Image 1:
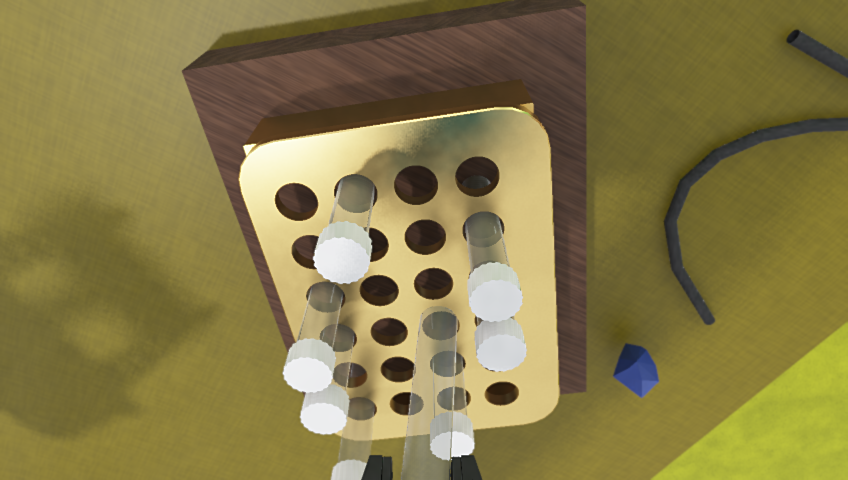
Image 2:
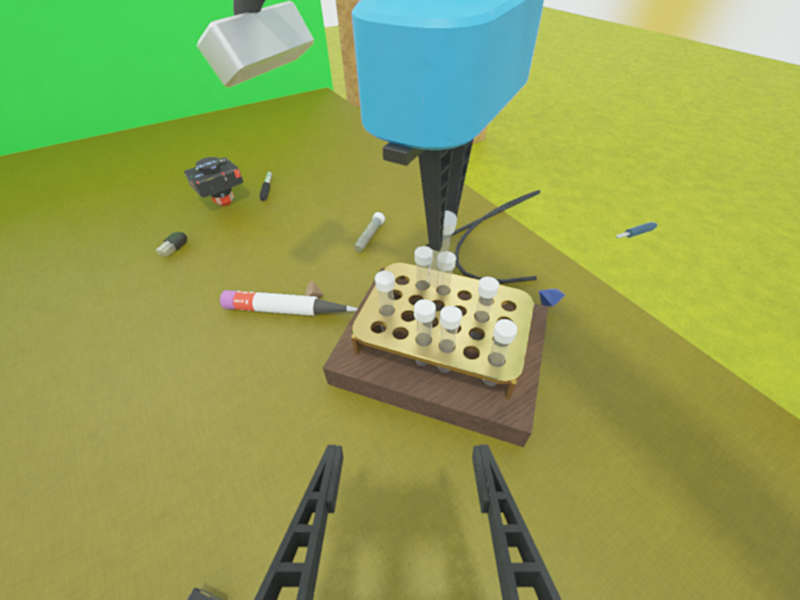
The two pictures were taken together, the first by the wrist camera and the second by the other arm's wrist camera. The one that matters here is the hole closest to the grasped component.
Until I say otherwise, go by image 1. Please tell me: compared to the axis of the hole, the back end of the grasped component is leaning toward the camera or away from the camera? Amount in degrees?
6 degrees away

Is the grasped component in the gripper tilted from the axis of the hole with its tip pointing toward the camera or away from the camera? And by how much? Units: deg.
6 degrees toward

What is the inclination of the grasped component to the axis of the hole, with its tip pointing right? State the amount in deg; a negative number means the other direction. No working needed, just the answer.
5

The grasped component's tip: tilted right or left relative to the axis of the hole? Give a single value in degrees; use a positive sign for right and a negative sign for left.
5

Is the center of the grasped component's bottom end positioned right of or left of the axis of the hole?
Right

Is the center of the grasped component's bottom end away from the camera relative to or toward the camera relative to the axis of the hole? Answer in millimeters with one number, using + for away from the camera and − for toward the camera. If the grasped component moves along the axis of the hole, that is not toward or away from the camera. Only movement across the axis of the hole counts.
-4

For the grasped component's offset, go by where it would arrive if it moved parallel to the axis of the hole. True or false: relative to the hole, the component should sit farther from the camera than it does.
True
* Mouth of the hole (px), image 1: (433, 284)
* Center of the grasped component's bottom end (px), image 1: (438, 317)
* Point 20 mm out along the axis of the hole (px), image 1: (434, 323)
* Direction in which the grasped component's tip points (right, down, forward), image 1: [0.08, -0.63, 0.77]
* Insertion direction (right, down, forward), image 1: [0.00, -0.54, 0.84]
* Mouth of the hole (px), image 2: (437, 305)
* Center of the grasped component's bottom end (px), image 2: (434, 282)
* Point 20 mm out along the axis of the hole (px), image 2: (438, 287)
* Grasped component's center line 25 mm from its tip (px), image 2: (438, 260)
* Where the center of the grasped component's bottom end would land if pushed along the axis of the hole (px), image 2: (432, 302)
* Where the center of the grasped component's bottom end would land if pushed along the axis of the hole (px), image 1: (437, 272)

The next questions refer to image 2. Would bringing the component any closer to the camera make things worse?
No
